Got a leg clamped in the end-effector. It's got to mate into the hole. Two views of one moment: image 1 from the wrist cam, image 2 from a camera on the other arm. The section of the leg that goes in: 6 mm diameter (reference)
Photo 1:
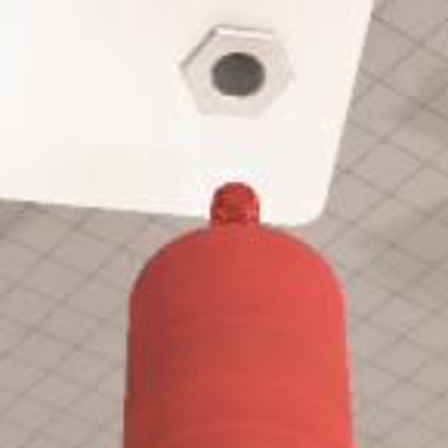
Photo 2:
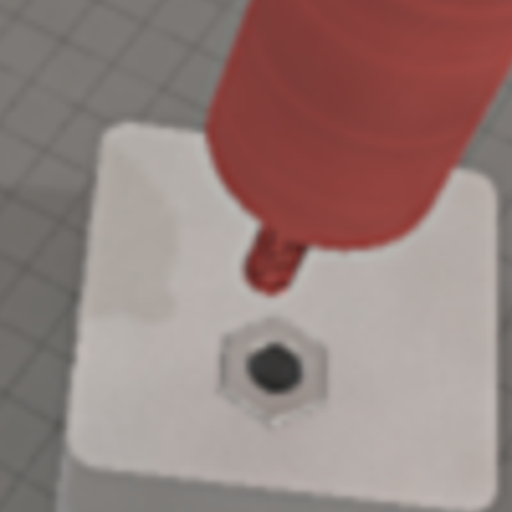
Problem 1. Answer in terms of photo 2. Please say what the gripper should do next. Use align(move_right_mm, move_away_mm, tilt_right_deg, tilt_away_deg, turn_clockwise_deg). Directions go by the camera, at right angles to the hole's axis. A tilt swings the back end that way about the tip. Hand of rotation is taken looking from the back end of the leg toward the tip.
align(4.5, 0.4, -4, -5, 0)
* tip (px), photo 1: [235, 201]
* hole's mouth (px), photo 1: [237, 76]
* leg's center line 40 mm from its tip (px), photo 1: [237, 409]
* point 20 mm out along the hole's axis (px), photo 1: [246, 170]
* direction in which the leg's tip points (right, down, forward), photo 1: [0.00, -0.62, 0.78]
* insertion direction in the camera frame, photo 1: [-0.05, -0.69, 0.72]
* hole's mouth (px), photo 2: [275, 367]
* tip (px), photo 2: [267, 274]
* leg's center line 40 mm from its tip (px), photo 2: [378, 35]
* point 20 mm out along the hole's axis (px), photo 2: [306, 287]
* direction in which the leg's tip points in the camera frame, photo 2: [-0.24, 0.44, 0.86]
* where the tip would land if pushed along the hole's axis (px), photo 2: [239, 357]
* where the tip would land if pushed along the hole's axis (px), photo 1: [226, 104]

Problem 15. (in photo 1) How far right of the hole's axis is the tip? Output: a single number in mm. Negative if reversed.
-1.7

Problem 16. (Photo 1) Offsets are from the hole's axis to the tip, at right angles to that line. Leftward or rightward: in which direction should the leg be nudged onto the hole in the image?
Rightward
